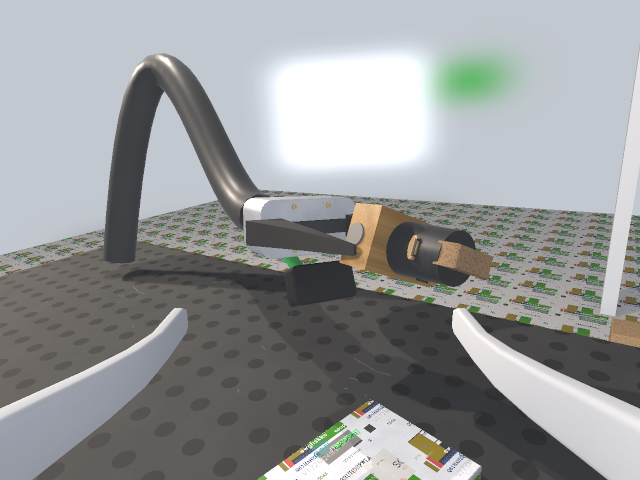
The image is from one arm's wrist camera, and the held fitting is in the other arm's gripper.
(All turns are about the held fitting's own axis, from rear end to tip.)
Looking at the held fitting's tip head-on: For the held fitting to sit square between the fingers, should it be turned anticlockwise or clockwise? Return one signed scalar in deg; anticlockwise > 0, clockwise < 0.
19
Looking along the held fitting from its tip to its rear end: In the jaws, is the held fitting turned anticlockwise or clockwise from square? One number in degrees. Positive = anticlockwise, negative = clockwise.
-19
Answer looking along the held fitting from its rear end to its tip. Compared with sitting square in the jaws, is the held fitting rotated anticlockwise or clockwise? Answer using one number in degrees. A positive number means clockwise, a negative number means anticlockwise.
-19
